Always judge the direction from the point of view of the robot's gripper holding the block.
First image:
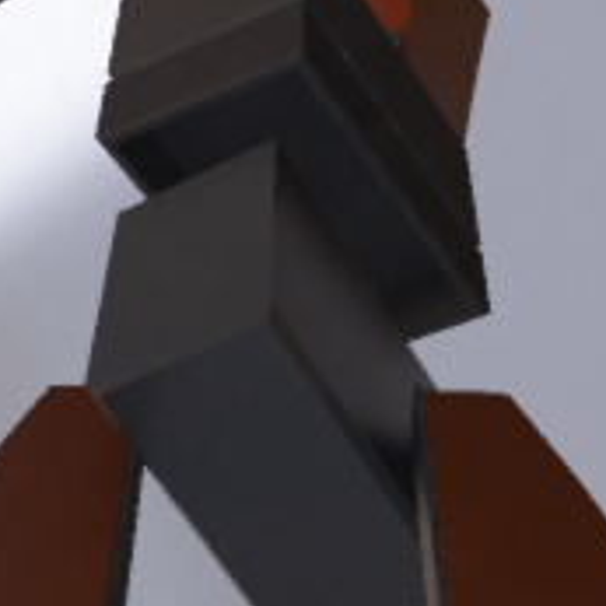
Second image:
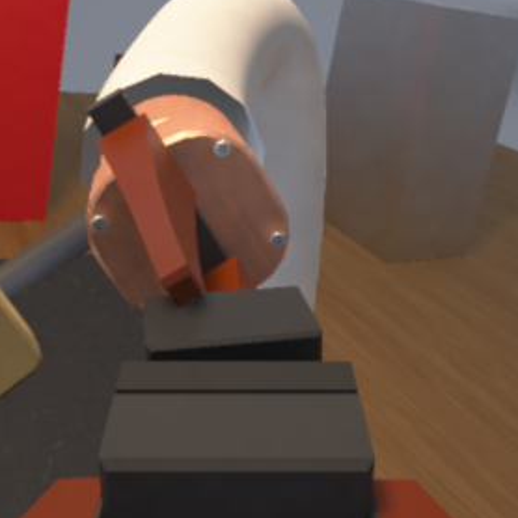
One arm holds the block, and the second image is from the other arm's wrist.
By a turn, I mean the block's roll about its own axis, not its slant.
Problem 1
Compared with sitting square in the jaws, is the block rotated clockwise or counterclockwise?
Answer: Counterclockwise
